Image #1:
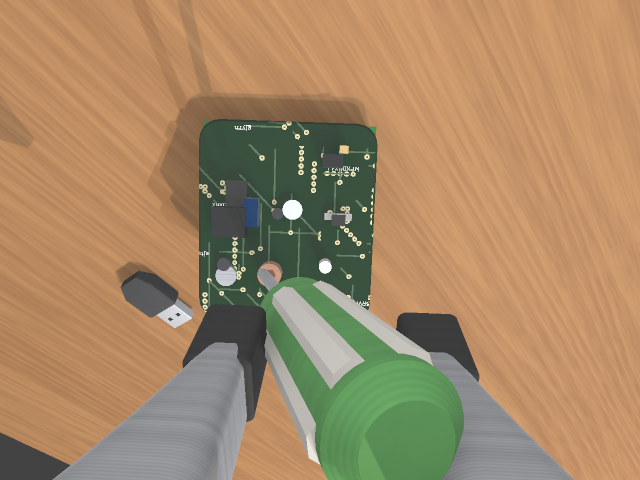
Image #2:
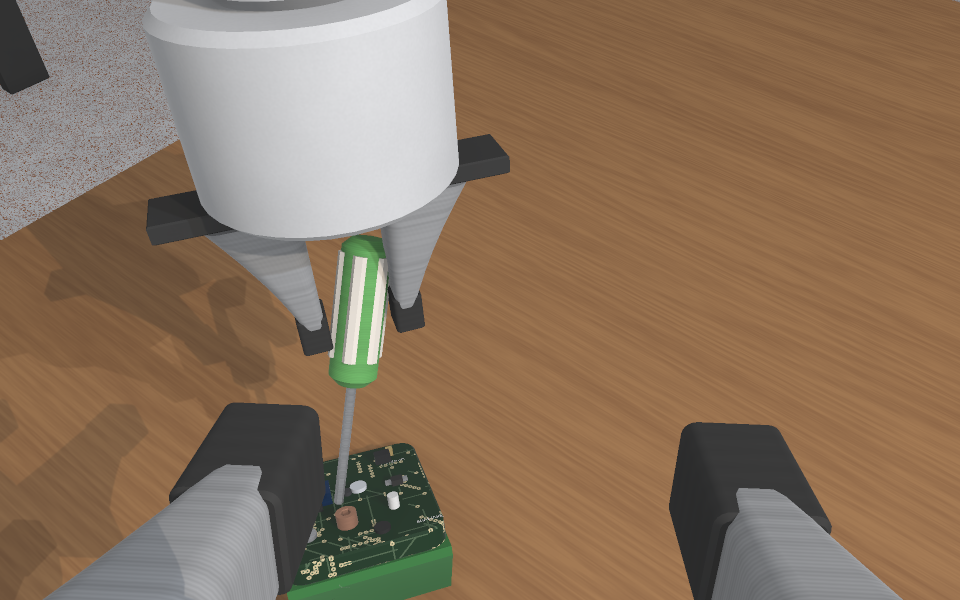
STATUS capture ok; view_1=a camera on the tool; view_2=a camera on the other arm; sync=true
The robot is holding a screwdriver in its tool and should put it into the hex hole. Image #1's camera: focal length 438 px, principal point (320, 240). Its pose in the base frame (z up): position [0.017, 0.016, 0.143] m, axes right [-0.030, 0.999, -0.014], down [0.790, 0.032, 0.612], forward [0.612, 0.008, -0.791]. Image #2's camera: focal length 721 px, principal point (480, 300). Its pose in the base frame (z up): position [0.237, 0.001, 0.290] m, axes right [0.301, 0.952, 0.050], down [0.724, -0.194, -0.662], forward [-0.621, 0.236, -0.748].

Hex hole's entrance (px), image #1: (269, 275)
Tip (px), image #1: (262, 272)
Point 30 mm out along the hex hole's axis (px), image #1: (256, 299)
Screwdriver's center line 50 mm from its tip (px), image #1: (298, 316)
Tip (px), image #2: (338, 502)
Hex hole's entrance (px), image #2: (345, 512)
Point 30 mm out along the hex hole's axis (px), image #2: (331, 441)
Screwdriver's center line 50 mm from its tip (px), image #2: (352, 375)
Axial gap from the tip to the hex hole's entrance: 4 mm
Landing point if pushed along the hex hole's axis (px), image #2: (340, 511)
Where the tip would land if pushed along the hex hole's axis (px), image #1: (263, 270)
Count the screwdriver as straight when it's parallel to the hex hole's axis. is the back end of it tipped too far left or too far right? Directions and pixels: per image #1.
right
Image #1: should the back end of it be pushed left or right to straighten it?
left
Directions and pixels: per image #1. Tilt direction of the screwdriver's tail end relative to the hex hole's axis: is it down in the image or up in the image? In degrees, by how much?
Up, 1 degree
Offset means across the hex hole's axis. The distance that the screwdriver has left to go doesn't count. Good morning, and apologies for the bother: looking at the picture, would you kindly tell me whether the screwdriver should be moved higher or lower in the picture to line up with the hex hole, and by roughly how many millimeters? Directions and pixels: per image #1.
Lower, by 2 mm
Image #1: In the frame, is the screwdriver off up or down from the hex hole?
up
